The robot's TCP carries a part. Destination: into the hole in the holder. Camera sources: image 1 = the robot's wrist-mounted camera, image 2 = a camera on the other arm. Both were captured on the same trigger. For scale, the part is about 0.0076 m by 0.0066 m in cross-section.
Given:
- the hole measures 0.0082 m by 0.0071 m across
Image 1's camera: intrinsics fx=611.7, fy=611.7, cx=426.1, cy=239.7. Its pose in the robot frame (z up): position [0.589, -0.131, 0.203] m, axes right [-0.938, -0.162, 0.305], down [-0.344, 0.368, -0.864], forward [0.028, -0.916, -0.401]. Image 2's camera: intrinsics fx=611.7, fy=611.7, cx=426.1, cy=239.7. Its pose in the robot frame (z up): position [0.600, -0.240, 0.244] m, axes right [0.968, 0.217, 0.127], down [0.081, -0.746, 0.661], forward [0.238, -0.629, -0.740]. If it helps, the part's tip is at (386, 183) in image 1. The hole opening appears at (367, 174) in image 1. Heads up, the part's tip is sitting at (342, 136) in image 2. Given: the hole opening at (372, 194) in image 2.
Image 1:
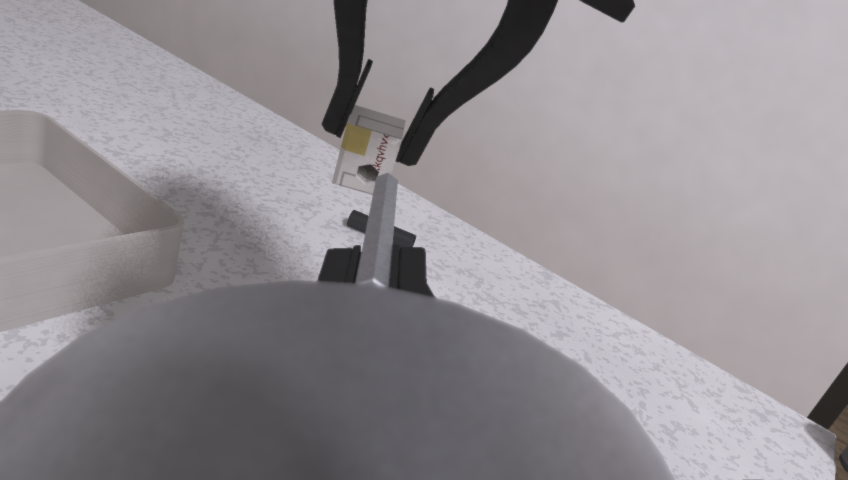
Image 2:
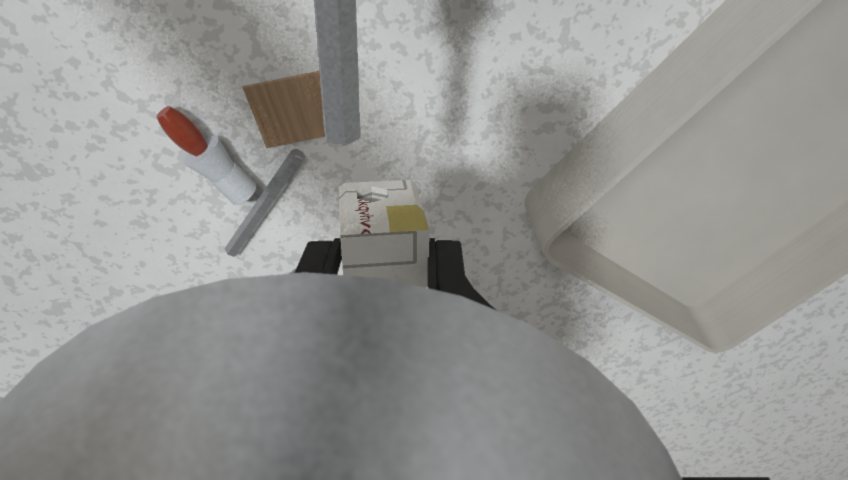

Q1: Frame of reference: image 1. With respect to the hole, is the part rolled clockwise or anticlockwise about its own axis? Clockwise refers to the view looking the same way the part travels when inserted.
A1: anticlockwise

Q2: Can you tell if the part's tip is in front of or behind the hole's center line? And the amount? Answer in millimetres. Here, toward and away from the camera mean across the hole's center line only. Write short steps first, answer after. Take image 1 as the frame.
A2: Image 1: tip at (386, 183), hole at (367, 174)
Image 2: tip at (342, 136), hole at (372, 194)
Let g be the gap along the axis, d the offset away from image 1's camera, and s the offset to the right in image 1
s ≈ 6.4 mm
In image 1 it looks 1.4 mm out along the axis: 0.52 g + 0.86 d - 0.03 s = 1.4
In image 2 it looks 11.5 mm out along the axis: 0.9 g + 0.43 d - 0.05 s = 11.5
Solving: g = 17.2 mm, d = -8.6 mm
So: 8.6 mm in front

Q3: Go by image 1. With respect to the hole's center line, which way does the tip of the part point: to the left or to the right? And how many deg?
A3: 1 degree left

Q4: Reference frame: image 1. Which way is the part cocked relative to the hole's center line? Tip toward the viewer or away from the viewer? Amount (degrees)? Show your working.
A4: If it were straight, the part would be seen about 32° from end-on
It's seen about 18° from end-on
Its back end leans 32 - 18 = 14° toward the viewer, so its tip points away from the viewer
So: 14 degrees away
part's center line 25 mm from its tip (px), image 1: (382, 213)
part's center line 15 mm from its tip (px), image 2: (338, 66)
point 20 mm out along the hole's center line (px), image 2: (369, 107)
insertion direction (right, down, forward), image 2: [-0.01, 0.87, 0.50]
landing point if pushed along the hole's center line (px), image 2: (347, 213)
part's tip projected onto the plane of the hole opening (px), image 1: (391, 156)

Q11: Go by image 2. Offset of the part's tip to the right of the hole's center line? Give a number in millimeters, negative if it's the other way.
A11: -5.7

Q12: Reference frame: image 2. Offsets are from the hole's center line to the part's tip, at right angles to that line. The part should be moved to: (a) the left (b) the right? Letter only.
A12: b

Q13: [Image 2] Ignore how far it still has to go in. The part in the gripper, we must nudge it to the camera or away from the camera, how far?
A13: Away from the camera, 9.1 mm.

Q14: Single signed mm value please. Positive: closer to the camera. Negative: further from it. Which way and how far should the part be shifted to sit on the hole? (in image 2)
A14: -9.1
